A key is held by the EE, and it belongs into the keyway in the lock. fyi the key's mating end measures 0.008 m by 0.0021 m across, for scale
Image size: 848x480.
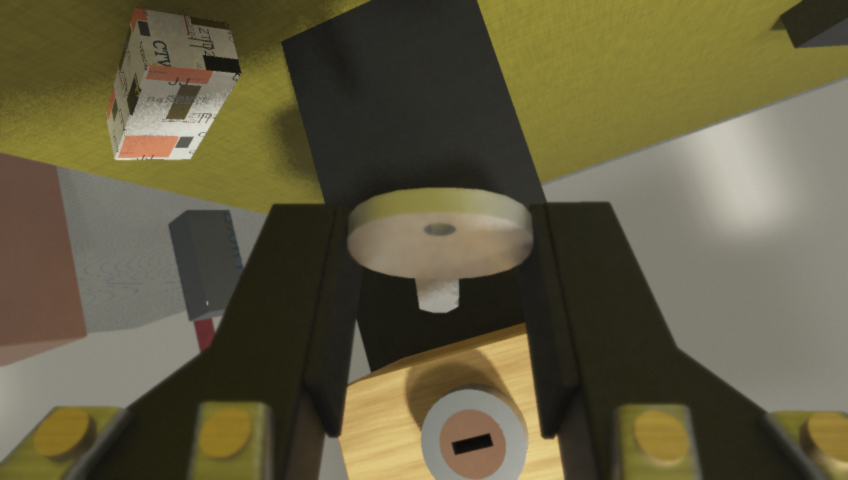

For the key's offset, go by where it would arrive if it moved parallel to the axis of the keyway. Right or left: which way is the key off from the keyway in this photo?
It's off to the left.
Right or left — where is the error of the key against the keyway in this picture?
Left
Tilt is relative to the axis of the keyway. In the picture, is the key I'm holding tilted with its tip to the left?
Yes
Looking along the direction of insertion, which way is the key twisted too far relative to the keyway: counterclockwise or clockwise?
clockwise
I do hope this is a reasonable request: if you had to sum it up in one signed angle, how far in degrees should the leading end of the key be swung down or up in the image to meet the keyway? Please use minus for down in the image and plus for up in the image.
+16.9°
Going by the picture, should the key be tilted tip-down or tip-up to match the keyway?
tip-up
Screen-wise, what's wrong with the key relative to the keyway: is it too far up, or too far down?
It's too far up on the screen.
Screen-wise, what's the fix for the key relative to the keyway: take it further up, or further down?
Take it further down on the screen.
